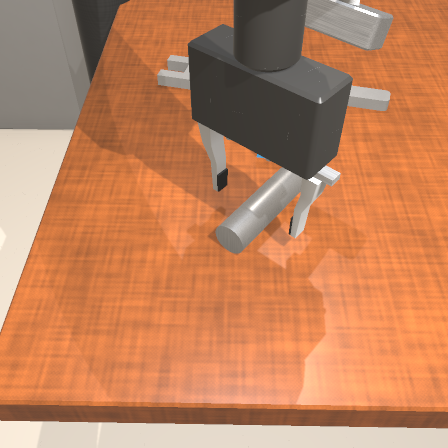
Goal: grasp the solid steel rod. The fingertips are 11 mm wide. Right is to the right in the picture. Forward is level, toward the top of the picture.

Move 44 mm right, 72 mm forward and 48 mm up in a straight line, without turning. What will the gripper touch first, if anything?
Nothing
